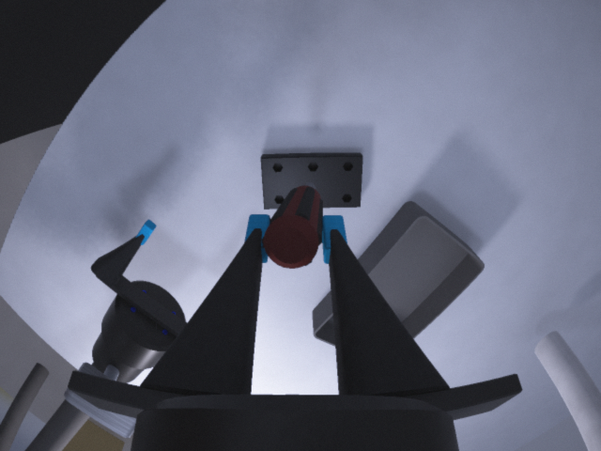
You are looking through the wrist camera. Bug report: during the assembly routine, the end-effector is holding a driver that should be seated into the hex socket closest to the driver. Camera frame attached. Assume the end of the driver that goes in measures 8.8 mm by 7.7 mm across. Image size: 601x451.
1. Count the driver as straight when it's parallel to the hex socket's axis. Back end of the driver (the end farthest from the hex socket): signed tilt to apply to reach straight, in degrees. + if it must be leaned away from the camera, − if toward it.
11.0°
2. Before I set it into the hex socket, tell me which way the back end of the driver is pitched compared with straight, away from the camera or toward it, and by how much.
Toward the camera by 11.0°
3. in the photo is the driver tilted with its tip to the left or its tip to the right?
right
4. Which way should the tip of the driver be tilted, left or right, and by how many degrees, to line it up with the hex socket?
Left, 3.4 degrees
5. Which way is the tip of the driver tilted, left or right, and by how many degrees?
Right, 3.4 degrees
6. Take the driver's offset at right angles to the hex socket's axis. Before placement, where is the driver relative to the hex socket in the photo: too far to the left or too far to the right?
It's too far to the left.
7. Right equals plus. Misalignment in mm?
-5.1 mm
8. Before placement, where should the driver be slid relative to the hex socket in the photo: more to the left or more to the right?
It should be slid more to the right.
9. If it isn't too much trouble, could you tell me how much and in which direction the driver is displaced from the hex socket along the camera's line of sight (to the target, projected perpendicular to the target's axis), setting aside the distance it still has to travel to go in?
1.8 mm toward the camera
